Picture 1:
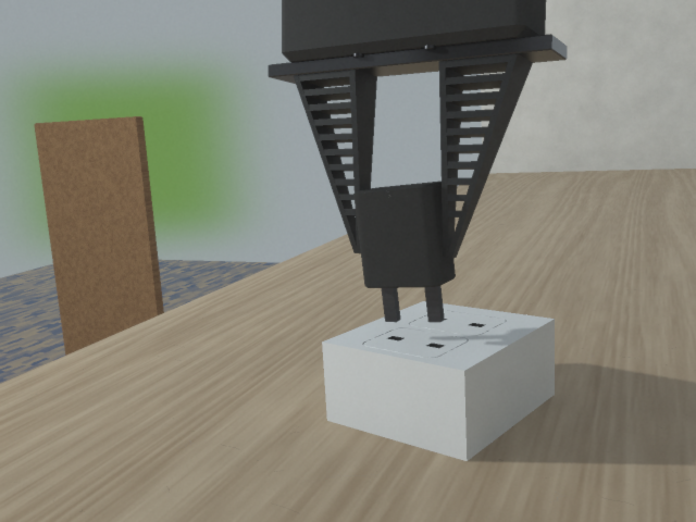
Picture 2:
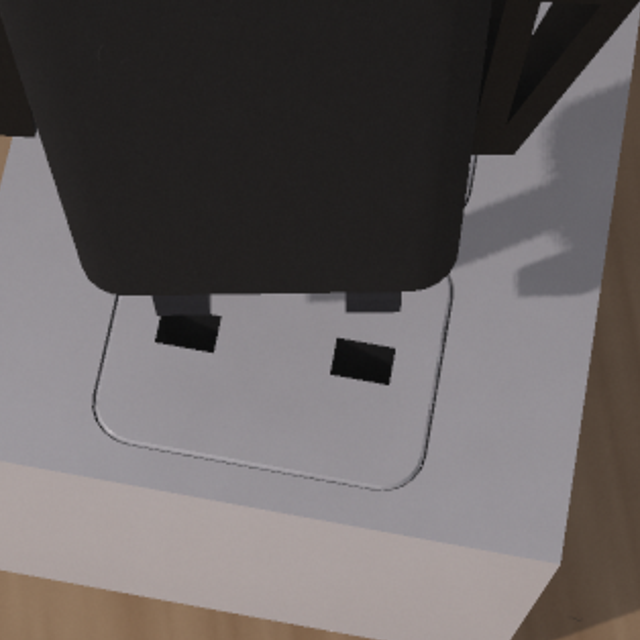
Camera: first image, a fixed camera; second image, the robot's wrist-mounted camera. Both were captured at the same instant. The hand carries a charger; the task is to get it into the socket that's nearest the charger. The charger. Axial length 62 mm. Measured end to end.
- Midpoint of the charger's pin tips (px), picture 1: (414, 321)
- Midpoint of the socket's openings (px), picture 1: (415, 341)
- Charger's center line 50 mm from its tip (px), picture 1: (402, 212)
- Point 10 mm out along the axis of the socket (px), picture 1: (414, 320)
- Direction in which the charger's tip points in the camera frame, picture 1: [0.12, 0.98, 0.13]
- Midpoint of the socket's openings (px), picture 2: (275, 345)
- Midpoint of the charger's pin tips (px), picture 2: (278, 301)
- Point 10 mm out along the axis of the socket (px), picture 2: (278, 299)
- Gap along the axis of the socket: 10 mm
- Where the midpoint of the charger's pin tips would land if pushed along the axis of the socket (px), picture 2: (275, 345)
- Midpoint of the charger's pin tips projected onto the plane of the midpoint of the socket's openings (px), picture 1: (415, 341)
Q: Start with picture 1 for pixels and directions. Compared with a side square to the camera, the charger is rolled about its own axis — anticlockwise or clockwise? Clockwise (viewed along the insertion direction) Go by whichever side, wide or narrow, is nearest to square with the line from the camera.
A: Clockwise
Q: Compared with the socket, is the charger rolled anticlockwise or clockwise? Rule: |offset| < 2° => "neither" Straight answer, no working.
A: Anticlockwise
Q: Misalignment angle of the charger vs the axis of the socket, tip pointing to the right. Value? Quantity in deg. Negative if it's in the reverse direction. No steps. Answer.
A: +4
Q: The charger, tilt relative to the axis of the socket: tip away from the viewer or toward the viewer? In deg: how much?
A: Toward, 3°
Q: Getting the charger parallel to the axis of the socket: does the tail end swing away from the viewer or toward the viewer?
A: Toward
